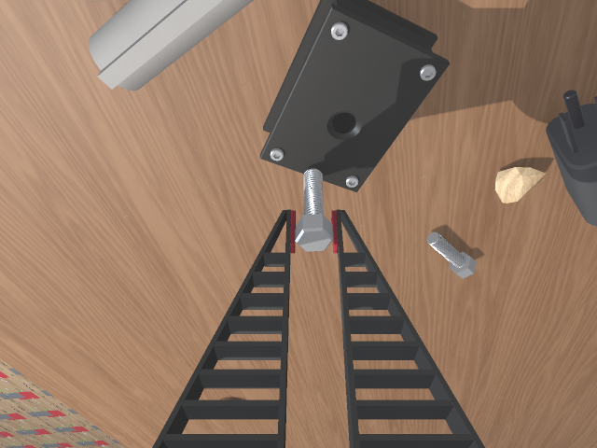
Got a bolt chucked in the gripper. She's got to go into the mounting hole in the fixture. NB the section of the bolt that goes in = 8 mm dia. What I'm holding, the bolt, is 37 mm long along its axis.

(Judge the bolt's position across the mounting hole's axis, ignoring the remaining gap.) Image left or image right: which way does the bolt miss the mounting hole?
Image left

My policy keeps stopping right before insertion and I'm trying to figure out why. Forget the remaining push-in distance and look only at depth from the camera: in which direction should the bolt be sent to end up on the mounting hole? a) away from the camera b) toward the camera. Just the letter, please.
b
